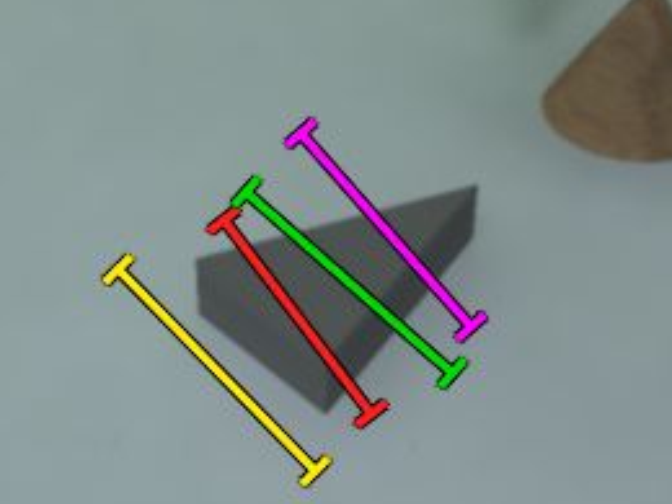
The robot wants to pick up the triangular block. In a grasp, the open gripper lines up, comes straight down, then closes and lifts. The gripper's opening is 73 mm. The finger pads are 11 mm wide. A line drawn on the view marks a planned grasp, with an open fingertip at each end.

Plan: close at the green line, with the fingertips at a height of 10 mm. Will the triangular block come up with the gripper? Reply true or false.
true
